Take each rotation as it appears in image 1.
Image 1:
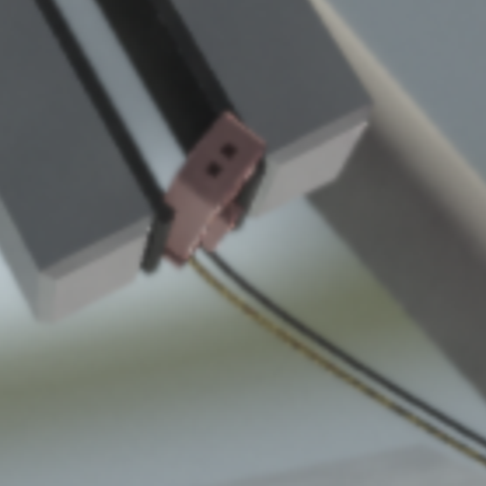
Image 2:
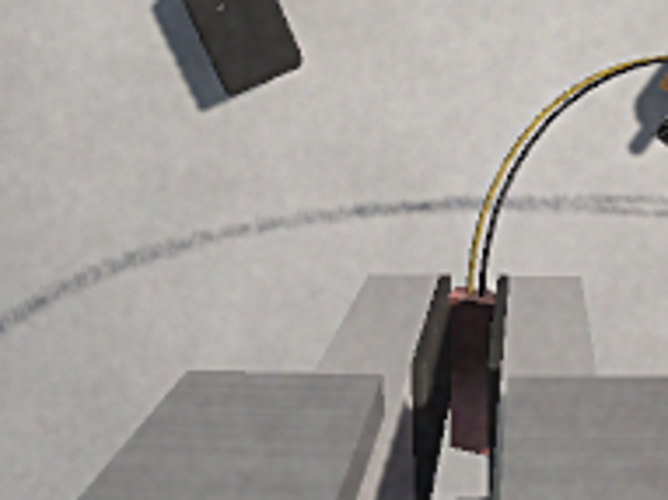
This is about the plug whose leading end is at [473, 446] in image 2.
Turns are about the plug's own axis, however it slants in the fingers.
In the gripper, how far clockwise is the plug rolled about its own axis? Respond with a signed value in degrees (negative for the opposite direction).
-23
